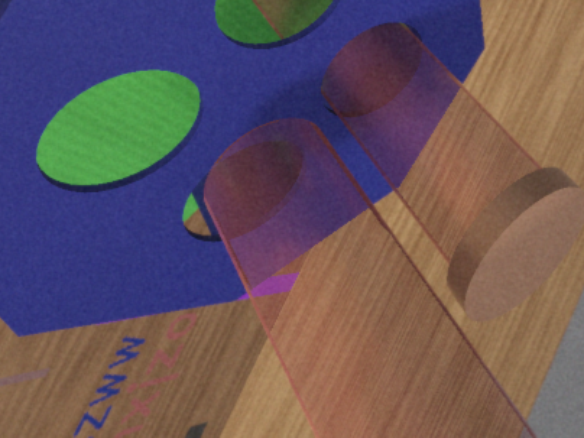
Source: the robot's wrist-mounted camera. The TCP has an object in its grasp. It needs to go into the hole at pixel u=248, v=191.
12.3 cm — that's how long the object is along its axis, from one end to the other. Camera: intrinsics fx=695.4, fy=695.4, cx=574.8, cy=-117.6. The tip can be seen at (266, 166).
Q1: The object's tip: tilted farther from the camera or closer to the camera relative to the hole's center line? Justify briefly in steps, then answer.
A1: If it were straight, the object would be seen about 50° from end-on
It's seen about 47° from end-on
Its tail end leans 50 - 47 = 3° closer to the camera, so its tip points farther from the camera
So: farther
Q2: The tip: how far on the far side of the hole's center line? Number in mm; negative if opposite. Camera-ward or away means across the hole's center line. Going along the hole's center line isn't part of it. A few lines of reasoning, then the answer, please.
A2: Tip at (266, 166), hole at (248, 191)
Gap along the axis ≈ 9.9 mm
Pushed straight in, it lands at (250, 140)
Its miss has a component of 41.7 px closer to the camera
Scale that way ≈ 2.58 px/mm
Offset = 41.7 / 2.58 = 16.2 mm
So: -16.2
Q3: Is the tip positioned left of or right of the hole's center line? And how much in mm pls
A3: 5.8 mm right
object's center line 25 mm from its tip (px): (309, 241)
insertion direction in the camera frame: [-0.67, -0.41, 0.62]
